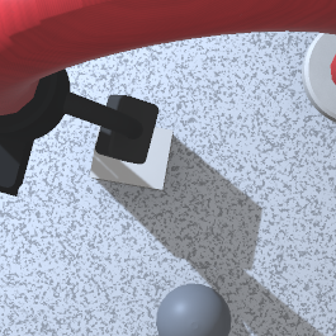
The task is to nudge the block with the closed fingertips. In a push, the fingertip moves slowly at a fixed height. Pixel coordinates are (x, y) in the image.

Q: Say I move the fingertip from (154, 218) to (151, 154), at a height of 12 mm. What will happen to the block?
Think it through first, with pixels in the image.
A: In the image, it goes mostly up.
The center of mass is at (132, 155).
The push's line passes right of the center of mass.
Pushing up, right of the center of mass, turns it counterclockwise.
Answer: It slides, and turns counterclockwise by about 40° (seen from above).
